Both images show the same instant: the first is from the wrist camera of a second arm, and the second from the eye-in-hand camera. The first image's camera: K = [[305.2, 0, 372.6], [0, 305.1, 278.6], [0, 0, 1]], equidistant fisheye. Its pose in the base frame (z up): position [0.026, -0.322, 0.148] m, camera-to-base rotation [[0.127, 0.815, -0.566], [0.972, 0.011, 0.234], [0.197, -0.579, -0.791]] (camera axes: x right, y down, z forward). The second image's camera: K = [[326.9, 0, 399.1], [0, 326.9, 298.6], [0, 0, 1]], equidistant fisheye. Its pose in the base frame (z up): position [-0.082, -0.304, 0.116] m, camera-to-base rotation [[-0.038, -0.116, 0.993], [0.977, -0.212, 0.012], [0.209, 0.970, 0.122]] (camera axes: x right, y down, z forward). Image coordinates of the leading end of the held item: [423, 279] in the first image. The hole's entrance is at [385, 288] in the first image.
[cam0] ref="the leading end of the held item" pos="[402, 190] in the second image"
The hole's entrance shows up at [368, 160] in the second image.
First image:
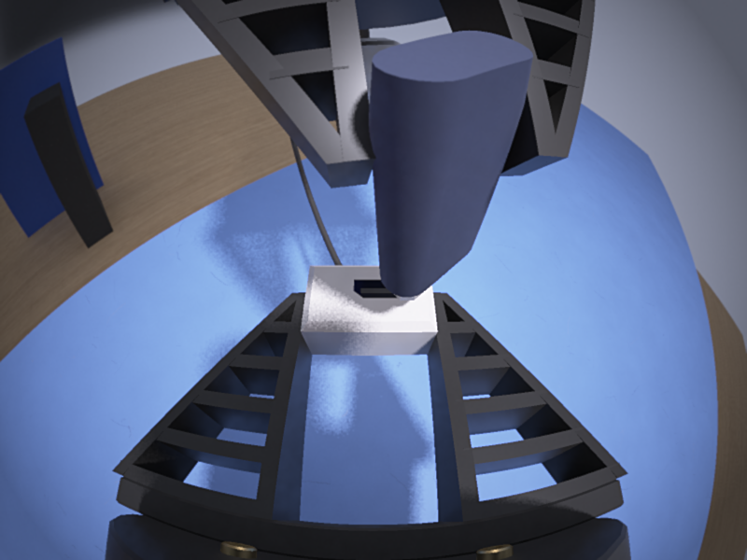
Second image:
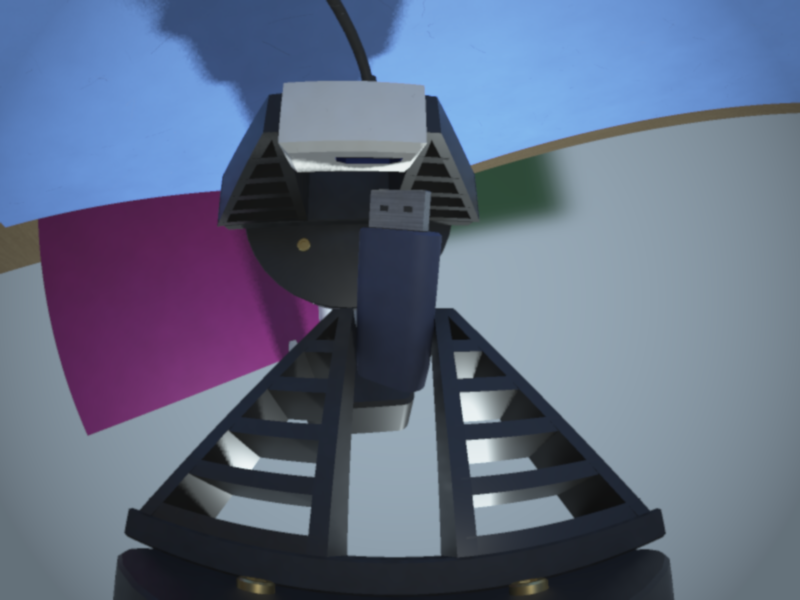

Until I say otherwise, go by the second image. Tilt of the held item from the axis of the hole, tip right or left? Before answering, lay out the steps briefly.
Tip at [402, 190]
30 mm back along its center line: [394, 317]
If it were straight, that would be at [403, 322]
The difference has a component of 8.6 px left
At about 4.25 px/mm, that's 8.6 / 4.25 = 2.0 mm
Its tail end leans asin(2.0 / 30) = 4° that way, so its tip points right
Final answer: Right

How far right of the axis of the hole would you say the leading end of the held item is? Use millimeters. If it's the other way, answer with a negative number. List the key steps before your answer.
Tip at [402, 190], hole at [368, 160]
Gap along the axis ≈ 6.5 mm
Pushed straight in, it lands at [401, 163]
Its miss has a component of 33.0 px right
Scale that way ≈ 4.45 px/mm
Offset = 33.0 / 4.45 = 7.4 mm
Final answer: 7.4

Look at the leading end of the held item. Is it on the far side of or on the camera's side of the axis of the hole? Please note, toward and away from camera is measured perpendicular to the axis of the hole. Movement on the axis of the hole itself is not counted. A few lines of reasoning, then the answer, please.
The second image: tip at [402, 190], hole at [368, 160]
The first image: tip at [423, 279], hole at [385, 288]
Let g be the gap along the axis, d the offset away from the second image's camera, and s the offset to the right in the second image
s ≈ 7.4 mm
In the second image it looks 6.9 mm out along the axis: 0.95 g + 0.3 d - 0.02 s = 6.9
In the first image it looks 2.5 mm out along the axis: 0.54 g - 0.82 d + 0.17 s = 2.5
Solving: g = 6.5 mm, d = 2.8 mm
Final answer: Far side

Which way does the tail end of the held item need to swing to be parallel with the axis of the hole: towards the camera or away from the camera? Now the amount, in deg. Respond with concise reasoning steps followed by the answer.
If it were straight, the held item would be seen about 78° from end-on
It's seen about 85° from end-on
Its tail end leans 85 - 78 = 7° away from the camera, so its tip points towards the camera
Final answer: 7° towards

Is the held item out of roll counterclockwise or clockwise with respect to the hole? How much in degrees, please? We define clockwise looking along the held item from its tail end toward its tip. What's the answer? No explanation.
39° counterclockwise
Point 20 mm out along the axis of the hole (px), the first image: [389, 226]
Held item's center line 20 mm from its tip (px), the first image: [435, 219]
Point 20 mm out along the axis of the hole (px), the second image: [369, 249]
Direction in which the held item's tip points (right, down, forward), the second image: [0.06, -0.97, -0.24]
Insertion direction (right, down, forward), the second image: [-0.01, -0.99, -0.12]
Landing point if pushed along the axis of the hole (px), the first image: [419, 295]

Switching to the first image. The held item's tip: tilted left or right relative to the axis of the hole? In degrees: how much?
1° right
